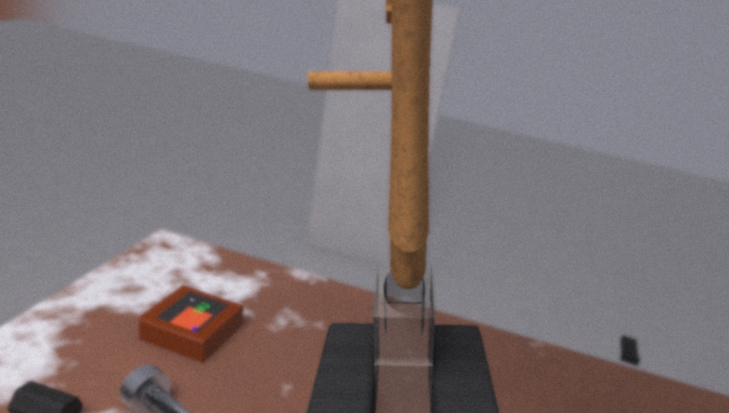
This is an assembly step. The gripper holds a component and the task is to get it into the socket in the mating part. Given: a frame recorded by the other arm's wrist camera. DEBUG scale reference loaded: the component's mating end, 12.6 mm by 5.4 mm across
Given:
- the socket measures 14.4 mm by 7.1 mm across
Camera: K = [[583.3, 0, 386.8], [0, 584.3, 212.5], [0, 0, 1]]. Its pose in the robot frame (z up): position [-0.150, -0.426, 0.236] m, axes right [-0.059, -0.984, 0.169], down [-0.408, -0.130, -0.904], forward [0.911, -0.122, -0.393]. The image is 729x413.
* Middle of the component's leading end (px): (407, 266)
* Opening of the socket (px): (404, 286)
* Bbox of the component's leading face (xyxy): [391, 245, 424, 289]
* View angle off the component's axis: 56°
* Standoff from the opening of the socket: 9.9 mm
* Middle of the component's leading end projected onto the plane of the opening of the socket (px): (407, 319)
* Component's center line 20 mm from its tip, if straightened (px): (409, 139)
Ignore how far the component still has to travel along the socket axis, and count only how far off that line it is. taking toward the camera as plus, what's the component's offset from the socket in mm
+8.8 mm
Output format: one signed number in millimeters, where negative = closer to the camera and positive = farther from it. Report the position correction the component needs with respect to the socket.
8.8
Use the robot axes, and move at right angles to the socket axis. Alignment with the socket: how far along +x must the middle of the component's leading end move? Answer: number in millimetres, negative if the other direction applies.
8.8
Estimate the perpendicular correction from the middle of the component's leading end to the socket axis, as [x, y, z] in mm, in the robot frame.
[8.8, -0.2, 0.6]
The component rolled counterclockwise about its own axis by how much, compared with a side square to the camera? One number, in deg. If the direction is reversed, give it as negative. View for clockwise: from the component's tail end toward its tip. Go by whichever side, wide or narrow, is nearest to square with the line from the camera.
1
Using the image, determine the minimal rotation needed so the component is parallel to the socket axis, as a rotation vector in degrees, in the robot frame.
[0, 1, 0]
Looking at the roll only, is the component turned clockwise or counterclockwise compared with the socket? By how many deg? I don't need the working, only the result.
1° counterclockwise
